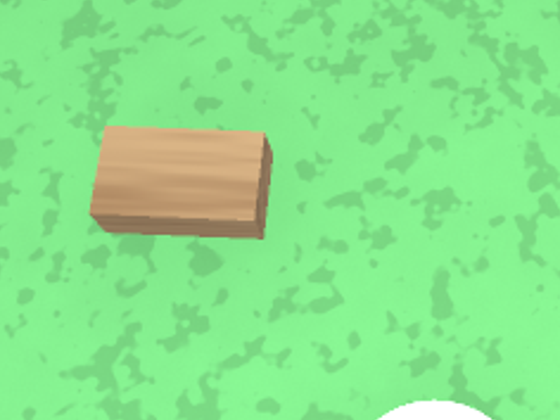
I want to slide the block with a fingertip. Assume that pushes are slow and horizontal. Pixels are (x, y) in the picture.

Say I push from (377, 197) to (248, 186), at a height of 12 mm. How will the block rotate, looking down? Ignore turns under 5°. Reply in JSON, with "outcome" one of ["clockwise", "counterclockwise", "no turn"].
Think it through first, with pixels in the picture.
In the picture, it goes mostly left.
The center of mass is at (184, 182).
The push's line passes through the center of mass.
Pushing left, through the center of mass, slides it with almost no turn.
Answer: {"outcome": "no turn"}
